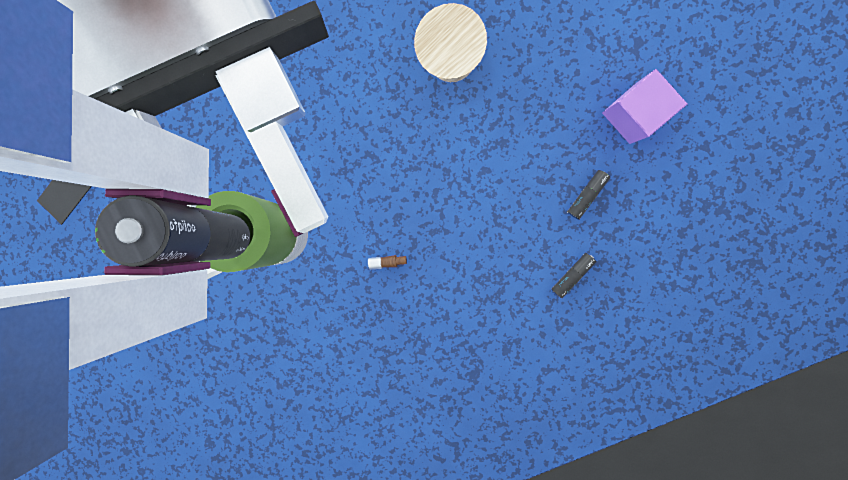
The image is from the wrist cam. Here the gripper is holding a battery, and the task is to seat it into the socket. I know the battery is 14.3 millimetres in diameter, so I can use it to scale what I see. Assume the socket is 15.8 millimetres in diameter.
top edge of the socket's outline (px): (230, 208)
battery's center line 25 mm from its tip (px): (190, 234)
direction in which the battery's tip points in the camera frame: [-0.09, 0.01, 1.00]
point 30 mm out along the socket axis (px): (182, 228)
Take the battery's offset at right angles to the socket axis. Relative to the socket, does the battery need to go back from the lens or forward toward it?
Back from the lens, 4 mm.
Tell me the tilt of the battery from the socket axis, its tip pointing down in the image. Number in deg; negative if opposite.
1
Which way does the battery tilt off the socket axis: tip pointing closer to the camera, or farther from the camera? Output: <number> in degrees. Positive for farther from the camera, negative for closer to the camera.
2
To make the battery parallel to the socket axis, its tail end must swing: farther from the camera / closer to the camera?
farther
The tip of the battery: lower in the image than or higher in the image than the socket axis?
lower
